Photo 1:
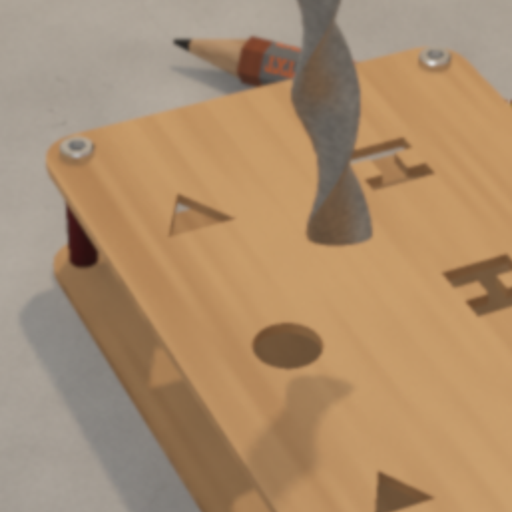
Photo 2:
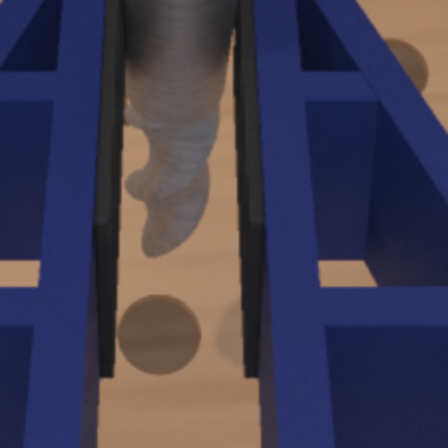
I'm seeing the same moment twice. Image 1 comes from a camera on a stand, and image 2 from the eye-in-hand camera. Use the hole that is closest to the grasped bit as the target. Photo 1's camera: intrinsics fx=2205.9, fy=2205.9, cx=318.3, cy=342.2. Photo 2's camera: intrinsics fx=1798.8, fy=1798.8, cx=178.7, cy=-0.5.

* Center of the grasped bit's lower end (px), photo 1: (339, 236)
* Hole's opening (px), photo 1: (287, 345)
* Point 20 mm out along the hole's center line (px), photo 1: (289, 237)
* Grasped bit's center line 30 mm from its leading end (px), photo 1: (322, 62)
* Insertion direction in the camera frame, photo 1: [-0.02, 0.76, 0.65]
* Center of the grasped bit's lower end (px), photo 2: (164, 222)
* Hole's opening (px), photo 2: (159, 334)
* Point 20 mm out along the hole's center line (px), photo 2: (164, 278)
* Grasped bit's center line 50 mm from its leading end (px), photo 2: (174, 74)
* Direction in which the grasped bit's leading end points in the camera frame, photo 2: [-0.03, 0.39, 0.92]
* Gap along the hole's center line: 18.3 mm
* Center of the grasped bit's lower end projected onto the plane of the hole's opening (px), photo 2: (159, 276)
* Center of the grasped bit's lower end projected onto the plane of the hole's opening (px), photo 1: (336, 334)
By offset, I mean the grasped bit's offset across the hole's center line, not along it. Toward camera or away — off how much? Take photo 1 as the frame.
2.8 mm away from the camera.
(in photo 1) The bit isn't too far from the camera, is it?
Yes, it is.
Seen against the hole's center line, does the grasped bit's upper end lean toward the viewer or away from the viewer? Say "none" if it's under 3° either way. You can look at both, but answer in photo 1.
none
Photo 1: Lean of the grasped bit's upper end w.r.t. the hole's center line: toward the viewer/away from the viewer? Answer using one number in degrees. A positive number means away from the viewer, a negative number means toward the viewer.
-2
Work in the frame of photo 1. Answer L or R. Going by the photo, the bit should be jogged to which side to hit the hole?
L
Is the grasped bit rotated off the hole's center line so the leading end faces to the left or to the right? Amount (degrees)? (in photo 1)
Right, 6°
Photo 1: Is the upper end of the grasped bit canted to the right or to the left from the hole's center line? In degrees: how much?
Left, 6°
